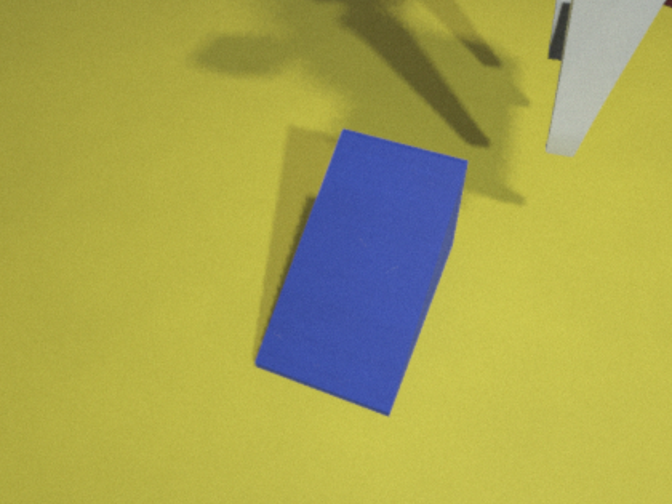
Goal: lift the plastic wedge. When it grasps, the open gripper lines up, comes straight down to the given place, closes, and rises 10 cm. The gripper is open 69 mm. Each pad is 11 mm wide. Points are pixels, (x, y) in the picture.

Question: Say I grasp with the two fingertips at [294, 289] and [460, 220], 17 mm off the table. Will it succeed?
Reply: No.
